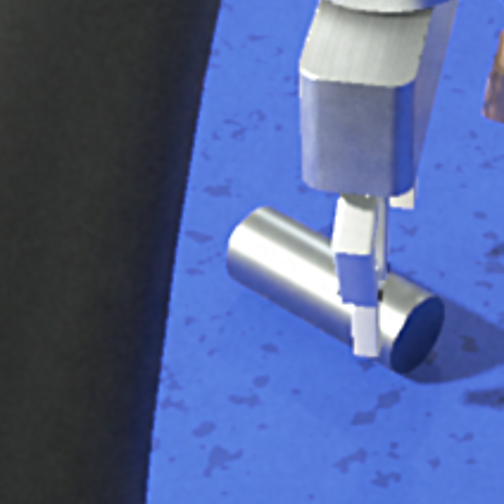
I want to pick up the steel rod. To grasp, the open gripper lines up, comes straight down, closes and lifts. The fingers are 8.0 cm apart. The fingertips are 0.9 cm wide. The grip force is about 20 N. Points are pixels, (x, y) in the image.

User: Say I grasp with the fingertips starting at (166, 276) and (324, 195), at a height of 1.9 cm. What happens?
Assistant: A finger catches its edge, and pushes it aside.
